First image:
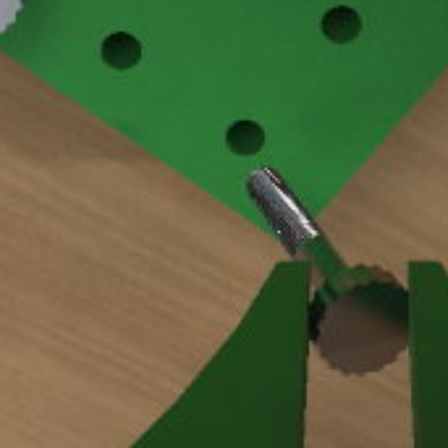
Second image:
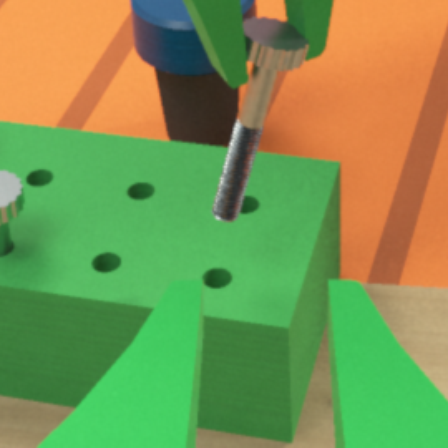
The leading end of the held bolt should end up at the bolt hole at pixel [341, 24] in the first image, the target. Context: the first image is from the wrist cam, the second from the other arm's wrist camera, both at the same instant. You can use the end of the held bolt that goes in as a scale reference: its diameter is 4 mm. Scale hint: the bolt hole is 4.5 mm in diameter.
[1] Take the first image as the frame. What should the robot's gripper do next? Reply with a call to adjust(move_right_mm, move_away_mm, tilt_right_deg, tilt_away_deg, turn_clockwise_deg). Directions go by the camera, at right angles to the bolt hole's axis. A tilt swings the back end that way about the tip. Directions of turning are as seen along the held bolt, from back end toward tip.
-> adjust(10.0, -12.4, -17, -2, 0)

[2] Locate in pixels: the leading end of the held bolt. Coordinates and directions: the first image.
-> [262, 182]

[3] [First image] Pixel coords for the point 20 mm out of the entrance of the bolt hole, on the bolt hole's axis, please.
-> [354, 97]

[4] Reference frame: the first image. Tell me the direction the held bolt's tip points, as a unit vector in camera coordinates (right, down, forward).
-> [-0.36, -0.31, 0.88]

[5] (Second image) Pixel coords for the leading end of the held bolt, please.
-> [224, 214]

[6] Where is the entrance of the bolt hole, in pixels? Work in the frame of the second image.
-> [245, 204]

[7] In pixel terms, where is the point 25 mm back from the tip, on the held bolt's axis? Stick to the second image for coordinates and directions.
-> [266, 64]

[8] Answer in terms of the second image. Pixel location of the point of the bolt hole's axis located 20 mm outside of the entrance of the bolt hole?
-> [240, 100]

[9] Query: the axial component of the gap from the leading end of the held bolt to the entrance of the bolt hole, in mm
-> 11.3 mm

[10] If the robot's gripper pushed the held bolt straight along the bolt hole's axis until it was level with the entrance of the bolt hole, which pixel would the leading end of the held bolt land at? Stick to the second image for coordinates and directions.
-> [228, 274]

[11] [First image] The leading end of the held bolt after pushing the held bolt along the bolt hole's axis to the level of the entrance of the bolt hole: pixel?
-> [261, 137]
